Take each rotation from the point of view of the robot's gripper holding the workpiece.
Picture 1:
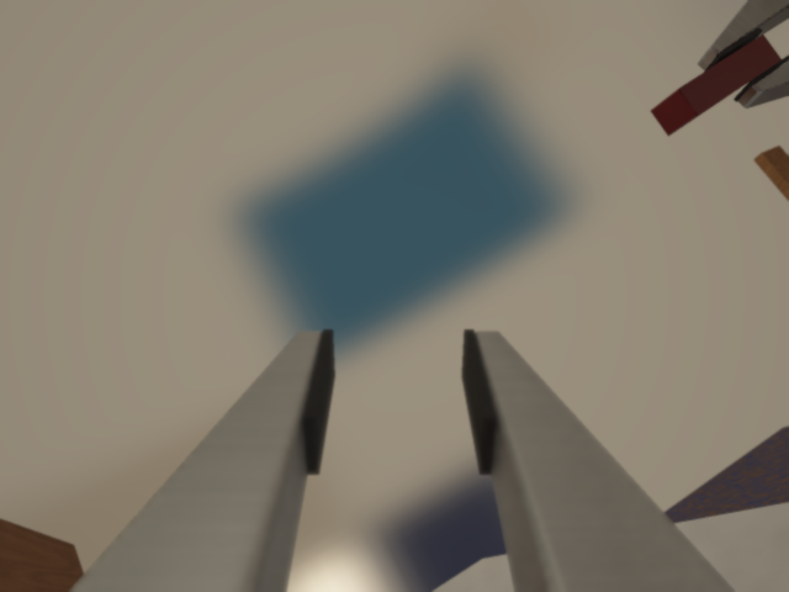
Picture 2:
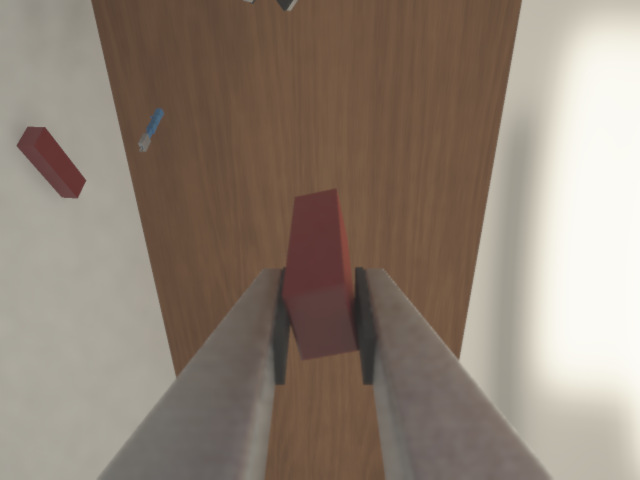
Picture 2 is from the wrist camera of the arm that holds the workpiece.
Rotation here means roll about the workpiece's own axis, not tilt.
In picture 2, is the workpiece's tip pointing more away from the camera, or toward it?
Away

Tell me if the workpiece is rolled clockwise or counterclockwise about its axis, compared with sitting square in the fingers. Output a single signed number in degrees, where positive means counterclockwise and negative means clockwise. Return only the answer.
12
